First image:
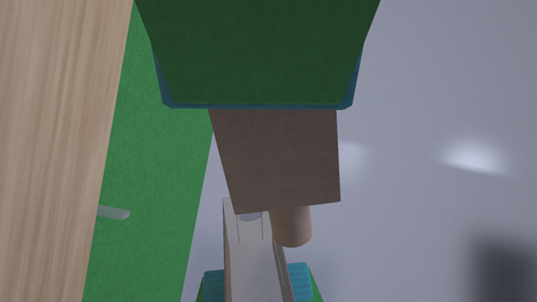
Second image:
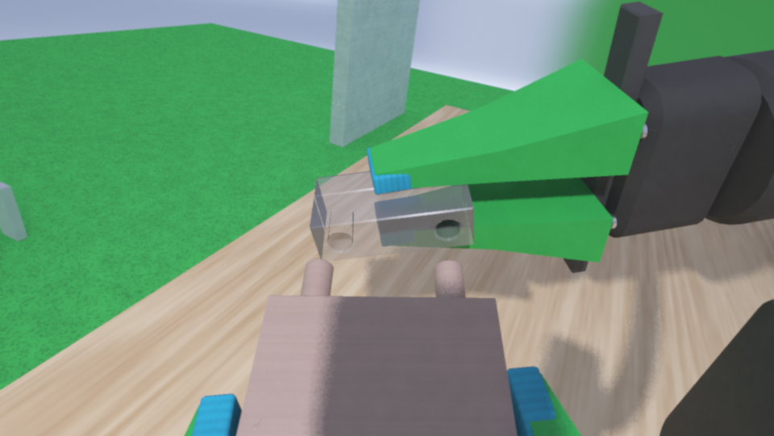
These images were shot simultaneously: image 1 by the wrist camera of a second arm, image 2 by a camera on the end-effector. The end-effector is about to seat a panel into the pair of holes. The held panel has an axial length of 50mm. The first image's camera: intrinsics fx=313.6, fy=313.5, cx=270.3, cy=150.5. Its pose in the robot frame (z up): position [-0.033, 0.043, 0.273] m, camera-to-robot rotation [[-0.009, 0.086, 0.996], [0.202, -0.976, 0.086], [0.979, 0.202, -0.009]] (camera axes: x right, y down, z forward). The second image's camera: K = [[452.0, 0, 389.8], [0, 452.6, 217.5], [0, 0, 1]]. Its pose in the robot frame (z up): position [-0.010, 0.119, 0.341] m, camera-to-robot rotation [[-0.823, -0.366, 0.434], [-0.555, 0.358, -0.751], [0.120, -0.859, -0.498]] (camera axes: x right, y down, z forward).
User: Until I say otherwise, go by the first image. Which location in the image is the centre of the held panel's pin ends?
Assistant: (287, 183)

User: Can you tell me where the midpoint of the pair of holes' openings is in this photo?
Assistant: (254, 254)

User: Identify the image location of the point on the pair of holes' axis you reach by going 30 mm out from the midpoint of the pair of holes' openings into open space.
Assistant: (245, 144)

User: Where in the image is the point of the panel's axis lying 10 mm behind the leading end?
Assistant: (281, 142)

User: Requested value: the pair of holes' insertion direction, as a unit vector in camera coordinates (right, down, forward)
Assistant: [0.02, 0.85, 0.52]

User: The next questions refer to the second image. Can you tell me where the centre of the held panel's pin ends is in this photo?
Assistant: (383, 266)

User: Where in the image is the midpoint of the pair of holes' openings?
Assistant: (393, 236)

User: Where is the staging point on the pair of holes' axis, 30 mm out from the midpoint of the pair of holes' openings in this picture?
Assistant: (398, 326)

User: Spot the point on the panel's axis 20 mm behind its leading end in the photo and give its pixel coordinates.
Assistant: (381, 344)

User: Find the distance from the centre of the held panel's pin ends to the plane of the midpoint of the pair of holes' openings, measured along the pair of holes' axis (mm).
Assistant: 18

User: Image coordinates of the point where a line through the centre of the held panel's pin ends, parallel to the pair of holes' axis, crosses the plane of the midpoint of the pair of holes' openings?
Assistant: (382, 216)

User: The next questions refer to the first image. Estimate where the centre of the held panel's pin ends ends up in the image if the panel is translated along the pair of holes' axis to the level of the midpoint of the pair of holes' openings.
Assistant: (287, 243)

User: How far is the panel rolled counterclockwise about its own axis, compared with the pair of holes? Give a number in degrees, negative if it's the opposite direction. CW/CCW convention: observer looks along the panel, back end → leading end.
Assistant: -7

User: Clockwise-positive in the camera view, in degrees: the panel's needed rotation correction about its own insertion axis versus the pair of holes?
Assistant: -7°

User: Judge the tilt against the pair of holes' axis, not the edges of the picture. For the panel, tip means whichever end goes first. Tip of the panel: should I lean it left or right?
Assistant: Left.

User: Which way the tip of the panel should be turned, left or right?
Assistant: It should be turned to the left.

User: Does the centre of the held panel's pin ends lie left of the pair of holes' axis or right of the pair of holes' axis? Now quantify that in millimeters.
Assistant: 8 mm right

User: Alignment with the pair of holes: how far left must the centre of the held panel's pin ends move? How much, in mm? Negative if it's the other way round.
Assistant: 8

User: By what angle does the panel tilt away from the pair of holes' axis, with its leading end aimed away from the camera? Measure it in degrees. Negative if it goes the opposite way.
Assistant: -3

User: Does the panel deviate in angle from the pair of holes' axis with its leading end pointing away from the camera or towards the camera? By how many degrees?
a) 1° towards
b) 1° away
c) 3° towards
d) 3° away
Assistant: c

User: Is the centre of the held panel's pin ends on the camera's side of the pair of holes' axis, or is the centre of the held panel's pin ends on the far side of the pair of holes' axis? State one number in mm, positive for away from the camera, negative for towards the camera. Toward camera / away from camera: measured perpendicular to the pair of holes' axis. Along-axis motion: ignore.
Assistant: 3

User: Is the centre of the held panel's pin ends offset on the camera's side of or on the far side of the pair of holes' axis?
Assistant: far side

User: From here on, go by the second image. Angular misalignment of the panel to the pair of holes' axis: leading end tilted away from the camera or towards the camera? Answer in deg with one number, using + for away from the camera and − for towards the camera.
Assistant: -7

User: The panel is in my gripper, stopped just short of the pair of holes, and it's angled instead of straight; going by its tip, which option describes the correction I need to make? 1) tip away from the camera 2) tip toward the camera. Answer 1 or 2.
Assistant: 1
